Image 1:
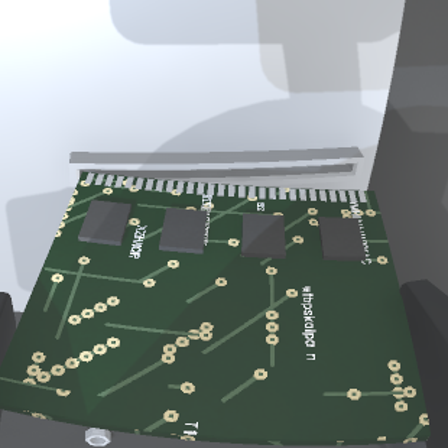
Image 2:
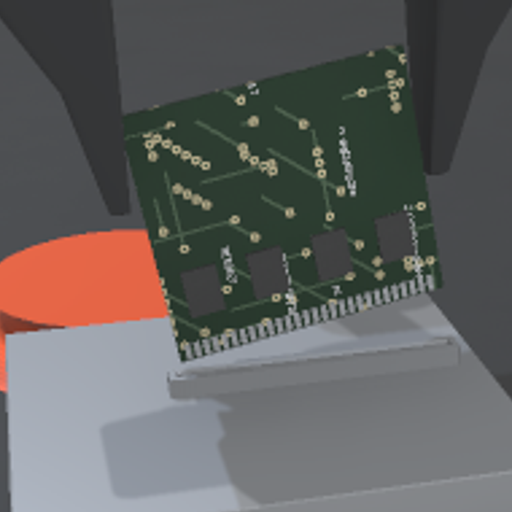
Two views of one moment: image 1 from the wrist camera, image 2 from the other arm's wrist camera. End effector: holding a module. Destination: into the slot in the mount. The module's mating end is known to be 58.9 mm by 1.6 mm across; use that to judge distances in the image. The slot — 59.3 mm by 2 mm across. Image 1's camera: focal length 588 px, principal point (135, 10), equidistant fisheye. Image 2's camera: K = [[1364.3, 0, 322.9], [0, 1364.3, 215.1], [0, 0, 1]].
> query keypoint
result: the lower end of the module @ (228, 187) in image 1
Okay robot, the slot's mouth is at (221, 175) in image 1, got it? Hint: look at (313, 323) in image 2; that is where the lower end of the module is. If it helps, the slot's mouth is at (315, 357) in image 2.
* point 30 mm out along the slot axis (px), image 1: (245, 274)
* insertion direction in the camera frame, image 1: [-0.01, -0.32, 0.95]
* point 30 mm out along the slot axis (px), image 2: (313, 226)
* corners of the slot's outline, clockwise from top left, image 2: (180, 371), (443, 340), (446, 344), (181, 375)
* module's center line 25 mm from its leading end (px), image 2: (291, 218)
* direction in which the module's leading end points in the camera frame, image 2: [0.18, 0.90, 0.40]
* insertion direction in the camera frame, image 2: [0.02, 0.94, 0.33]
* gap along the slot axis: 7.1 mm
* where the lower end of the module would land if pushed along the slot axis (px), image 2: (314, 353)
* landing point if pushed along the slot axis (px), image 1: (223, 167)
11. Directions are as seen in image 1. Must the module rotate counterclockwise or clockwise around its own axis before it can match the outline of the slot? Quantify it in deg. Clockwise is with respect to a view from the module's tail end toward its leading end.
1 deg clockwise
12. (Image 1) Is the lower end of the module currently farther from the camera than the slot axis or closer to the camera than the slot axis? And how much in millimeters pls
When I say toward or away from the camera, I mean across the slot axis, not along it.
1.9 mm closer
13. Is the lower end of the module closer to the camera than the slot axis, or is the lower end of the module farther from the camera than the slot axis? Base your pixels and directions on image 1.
closer
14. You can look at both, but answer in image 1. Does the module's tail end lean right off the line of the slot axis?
no
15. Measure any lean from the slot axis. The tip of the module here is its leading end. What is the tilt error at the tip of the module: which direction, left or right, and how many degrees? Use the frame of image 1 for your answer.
Right, 10°
